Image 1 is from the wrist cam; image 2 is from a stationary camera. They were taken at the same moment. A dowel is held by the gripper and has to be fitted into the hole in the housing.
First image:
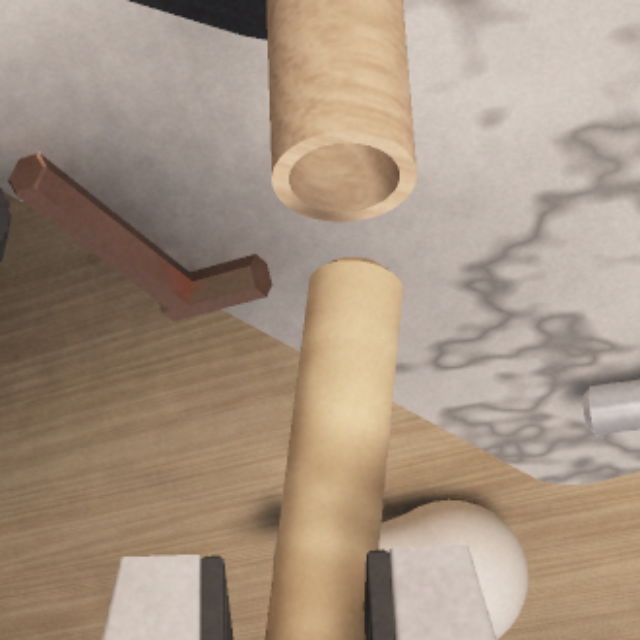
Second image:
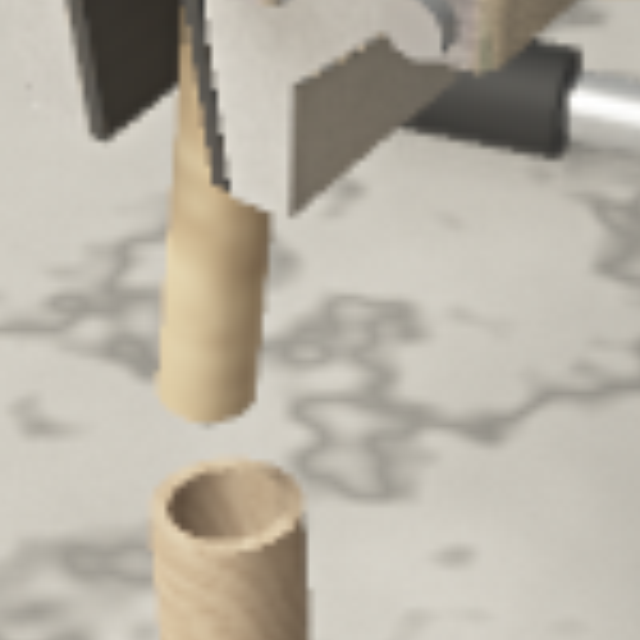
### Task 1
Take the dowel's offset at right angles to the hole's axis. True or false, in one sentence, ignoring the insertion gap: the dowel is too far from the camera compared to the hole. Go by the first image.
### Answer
False, it is not too far from the camera.
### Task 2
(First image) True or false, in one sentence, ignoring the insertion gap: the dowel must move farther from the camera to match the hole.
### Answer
True, it must move farther from the camera.
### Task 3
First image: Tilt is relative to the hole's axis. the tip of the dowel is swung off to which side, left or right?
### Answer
right
